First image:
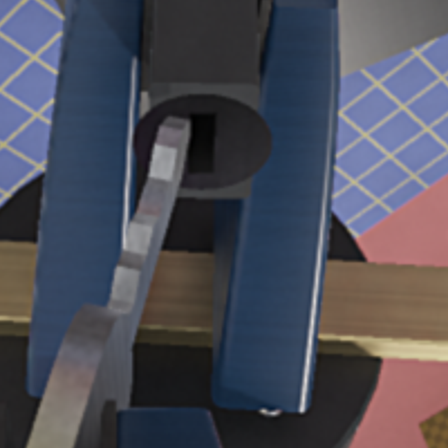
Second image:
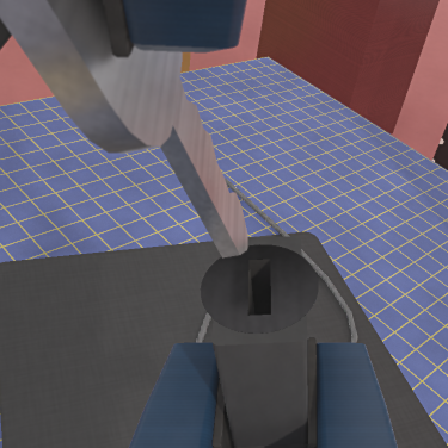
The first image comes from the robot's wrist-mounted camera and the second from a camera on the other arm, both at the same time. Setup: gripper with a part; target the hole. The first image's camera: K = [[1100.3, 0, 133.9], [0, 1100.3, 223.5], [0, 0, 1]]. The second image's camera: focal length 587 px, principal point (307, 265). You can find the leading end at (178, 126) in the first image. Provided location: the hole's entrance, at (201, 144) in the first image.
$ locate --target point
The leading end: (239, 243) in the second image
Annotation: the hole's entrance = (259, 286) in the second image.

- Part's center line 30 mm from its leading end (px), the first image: (94, 404)
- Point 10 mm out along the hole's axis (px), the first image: (200, 219)
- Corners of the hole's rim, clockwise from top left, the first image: (189, 112), (216, 113), (213, 173), (188, 172)
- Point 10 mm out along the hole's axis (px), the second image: (254, 226)
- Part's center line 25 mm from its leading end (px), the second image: (157, 81)
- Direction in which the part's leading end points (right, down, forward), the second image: [0.21, 0.56, 0.80]
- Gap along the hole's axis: 2.5 mm
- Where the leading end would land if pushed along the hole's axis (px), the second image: (241, 256)
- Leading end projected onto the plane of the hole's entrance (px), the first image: (179, 108)
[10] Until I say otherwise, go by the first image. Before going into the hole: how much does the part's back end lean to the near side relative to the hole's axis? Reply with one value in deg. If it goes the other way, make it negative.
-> -7
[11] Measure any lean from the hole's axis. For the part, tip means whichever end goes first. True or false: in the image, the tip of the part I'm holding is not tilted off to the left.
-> True
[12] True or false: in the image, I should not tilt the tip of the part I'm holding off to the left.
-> False
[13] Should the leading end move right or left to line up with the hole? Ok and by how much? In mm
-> Right, 2.4 mm
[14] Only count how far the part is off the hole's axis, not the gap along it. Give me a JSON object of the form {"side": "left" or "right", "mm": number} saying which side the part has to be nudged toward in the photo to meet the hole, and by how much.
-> {"side": "right", "mm": 2.4}
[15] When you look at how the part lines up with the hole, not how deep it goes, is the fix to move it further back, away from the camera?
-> Yes
